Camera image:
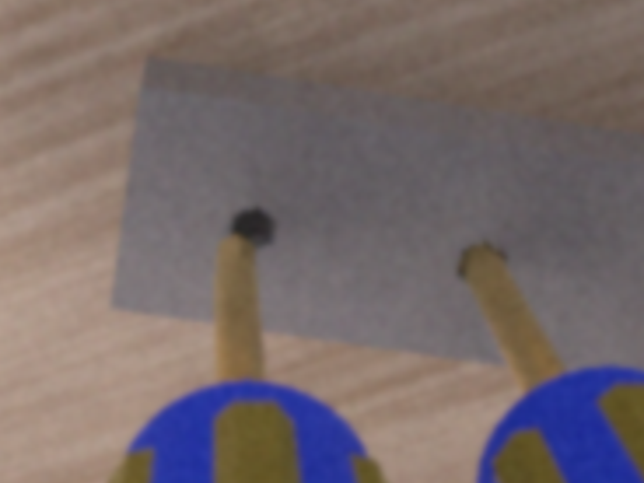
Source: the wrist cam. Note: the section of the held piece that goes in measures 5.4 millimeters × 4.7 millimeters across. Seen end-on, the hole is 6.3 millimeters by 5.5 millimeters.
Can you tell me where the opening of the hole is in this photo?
(252, 230)
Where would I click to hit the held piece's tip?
(234, 253)
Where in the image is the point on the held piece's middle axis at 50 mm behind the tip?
(241, 404)
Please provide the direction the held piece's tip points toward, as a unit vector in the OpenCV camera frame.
[-0.01, -0.39, 0.92]
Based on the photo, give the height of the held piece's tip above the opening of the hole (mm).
3.9 mm
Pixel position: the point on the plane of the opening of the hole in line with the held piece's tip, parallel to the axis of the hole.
(234, 244)
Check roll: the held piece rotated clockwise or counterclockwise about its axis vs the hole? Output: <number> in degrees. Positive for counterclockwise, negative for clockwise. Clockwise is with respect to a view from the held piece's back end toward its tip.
-1
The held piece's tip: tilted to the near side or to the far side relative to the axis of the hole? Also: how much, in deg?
0°
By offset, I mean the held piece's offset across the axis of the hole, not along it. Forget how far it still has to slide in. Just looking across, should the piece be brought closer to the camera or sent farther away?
closer
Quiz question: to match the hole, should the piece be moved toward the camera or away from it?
Toward it
